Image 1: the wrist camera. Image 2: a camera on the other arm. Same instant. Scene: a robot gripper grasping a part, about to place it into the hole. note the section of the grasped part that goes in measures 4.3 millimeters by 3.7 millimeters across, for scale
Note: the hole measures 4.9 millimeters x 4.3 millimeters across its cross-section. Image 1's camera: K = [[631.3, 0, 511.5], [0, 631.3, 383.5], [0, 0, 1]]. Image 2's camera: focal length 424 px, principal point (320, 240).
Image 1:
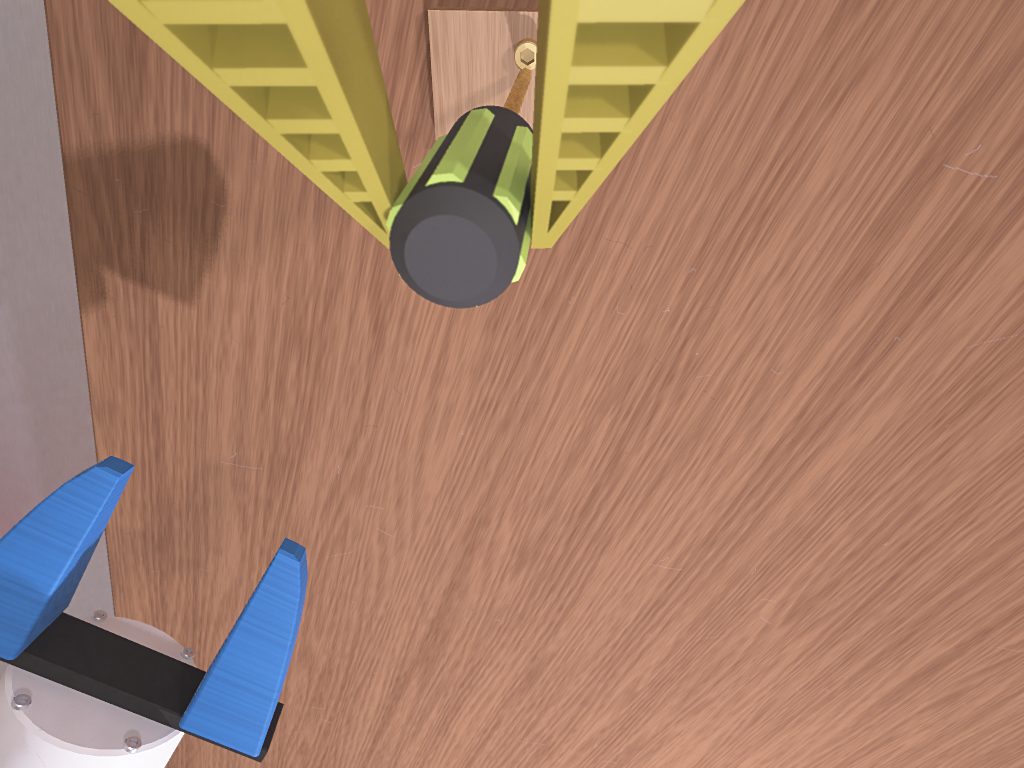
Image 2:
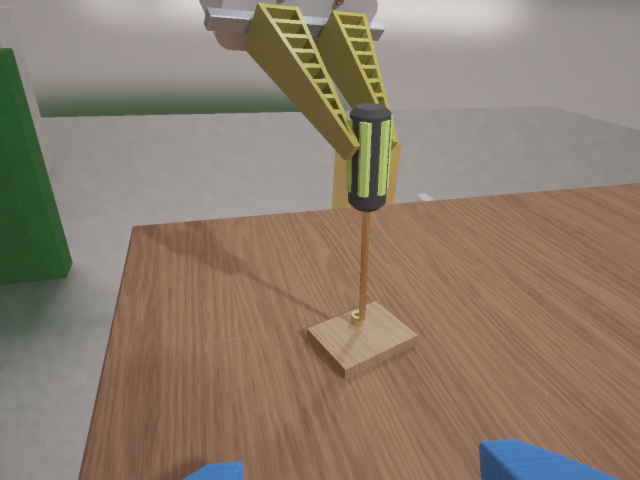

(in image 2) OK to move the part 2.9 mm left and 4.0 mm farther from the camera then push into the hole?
No. Tilt the part's rear end 3 degrees right and 2 degrees farther from the camera, pivoting on its tip. Then make that move, and slide it straight in.
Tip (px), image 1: (525, 74)
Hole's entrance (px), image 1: (527, 56)
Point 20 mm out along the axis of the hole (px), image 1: (526, 70)
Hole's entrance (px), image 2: (357, 314)
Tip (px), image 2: (362, 318)
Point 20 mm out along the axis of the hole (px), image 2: (360, 288)
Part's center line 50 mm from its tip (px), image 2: (364, 250)
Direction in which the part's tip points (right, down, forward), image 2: [0.02, 0.86, 0.51]
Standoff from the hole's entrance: 0.3 mm
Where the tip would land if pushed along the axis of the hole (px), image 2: (362, 319)
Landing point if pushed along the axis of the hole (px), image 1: (525, 74)

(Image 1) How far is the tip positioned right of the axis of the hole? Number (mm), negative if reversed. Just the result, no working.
-0.5
